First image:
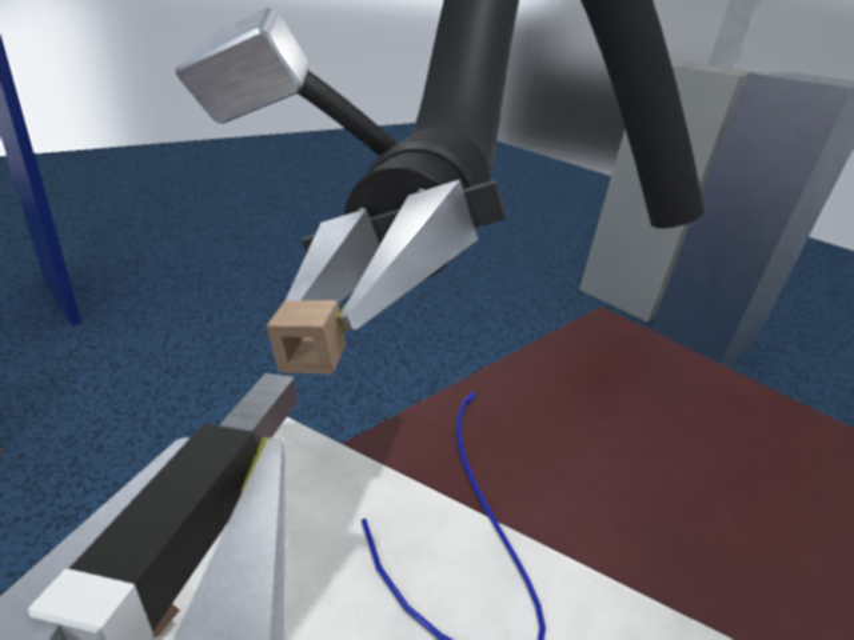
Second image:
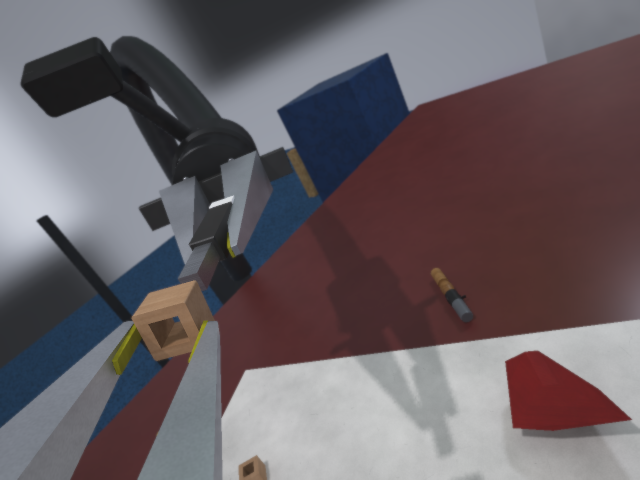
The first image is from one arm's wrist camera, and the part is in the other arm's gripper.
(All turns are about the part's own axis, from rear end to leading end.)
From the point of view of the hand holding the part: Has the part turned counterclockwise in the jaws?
yes
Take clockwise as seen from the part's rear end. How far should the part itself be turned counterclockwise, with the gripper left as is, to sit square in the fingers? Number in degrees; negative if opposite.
-16
